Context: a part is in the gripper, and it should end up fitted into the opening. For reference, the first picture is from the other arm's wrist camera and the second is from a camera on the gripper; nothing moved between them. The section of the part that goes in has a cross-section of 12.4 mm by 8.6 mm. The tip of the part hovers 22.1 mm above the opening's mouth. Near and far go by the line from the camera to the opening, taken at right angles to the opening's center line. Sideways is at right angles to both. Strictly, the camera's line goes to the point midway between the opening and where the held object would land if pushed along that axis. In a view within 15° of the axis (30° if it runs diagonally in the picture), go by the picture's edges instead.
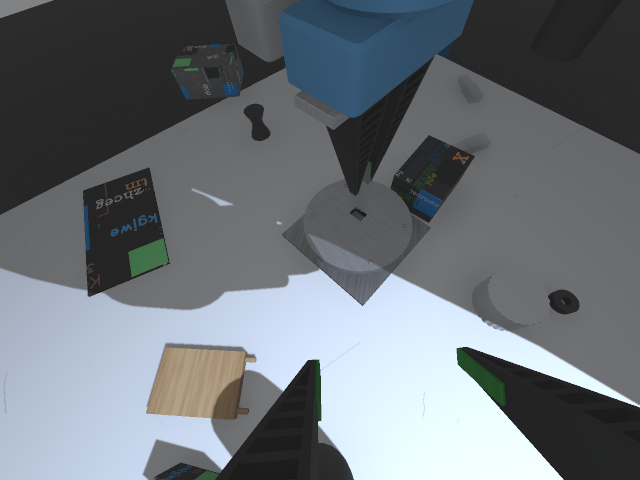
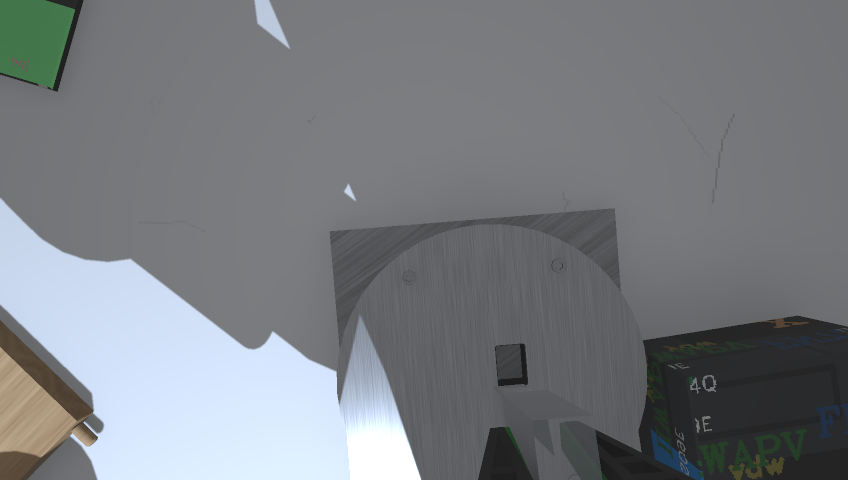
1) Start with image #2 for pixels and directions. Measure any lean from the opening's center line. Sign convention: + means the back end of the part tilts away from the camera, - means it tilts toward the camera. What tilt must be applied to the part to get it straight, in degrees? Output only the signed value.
+9

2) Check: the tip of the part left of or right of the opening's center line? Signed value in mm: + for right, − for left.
-7

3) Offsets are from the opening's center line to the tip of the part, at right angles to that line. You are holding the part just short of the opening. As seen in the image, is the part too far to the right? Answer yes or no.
No

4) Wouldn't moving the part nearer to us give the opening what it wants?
Yes

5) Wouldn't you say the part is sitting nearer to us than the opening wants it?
No

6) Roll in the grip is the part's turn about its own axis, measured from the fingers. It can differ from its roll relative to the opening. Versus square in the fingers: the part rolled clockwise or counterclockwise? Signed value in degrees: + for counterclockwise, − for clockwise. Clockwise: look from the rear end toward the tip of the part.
0

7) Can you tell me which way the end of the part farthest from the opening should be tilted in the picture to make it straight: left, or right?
Left

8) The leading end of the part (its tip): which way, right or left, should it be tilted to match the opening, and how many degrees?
Right, 6°
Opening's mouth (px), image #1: x=358, y=213
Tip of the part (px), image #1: x=360, y=206
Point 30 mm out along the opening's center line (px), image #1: x=361, y=194
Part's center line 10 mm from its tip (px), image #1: x=359, y=197
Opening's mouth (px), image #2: x=511, y=365
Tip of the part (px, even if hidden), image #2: x=510, y=408
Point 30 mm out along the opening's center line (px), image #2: x=536, y=402
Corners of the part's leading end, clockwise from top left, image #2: x=493, y=387, x=522, y=384, x=528, y=430, x=498, y=433
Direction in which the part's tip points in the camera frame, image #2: [-0.01, 0.18, 0.98]
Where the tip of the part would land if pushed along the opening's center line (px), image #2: x=496, y=380
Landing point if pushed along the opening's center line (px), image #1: x=358, y=220

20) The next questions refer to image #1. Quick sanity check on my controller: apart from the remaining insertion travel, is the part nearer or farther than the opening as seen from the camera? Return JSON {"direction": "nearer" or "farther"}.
{"direction": "nearer"}

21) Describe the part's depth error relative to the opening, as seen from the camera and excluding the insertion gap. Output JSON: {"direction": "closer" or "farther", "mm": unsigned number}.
{"direction": "closer", "mm": 7}
